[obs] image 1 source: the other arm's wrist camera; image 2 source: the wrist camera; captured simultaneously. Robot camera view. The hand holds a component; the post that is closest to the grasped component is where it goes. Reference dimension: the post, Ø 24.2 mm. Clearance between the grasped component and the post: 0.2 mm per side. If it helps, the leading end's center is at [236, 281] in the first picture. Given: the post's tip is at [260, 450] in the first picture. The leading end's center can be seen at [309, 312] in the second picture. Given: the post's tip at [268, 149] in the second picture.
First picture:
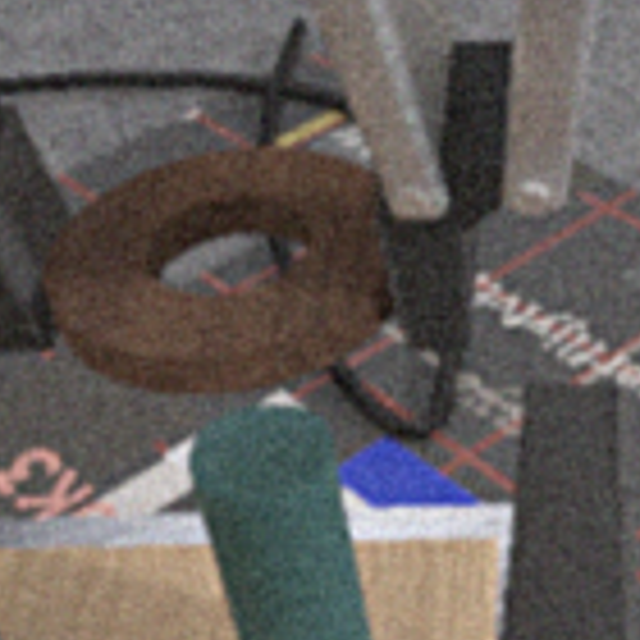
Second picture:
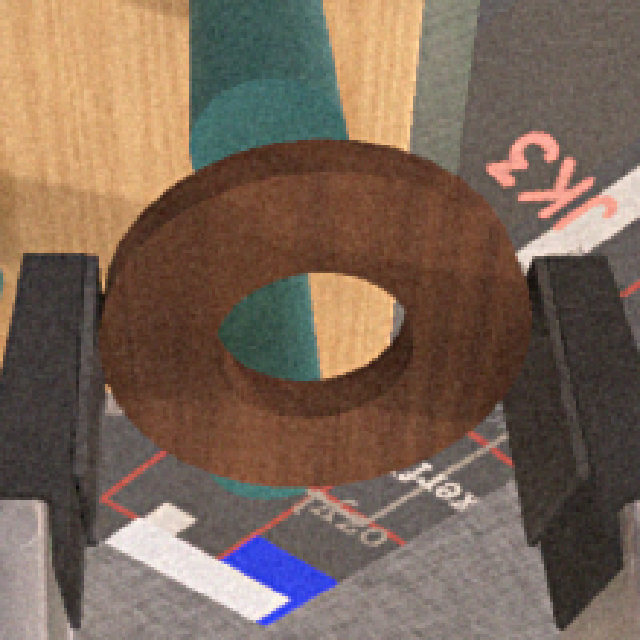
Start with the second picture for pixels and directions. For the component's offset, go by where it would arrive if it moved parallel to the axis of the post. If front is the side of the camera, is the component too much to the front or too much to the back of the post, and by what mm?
Too much to the back, 2 mm.
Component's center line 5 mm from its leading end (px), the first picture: [230, 254]
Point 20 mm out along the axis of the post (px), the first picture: [236, 357]
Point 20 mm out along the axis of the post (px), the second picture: [276, 229]
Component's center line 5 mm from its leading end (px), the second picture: [312, 339]
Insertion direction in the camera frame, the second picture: [0.00, -0.66, 0.75]
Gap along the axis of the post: 36 mm
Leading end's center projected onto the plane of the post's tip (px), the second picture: [290, 157]
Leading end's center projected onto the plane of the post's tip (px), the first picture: [278, 456]
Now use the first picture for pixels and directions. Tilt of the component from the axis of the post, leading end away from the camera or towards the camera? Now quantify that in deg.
0°
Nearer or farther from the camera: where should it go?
farther
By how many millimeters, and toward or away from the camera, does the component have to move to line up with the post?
3 mm away from the camera.
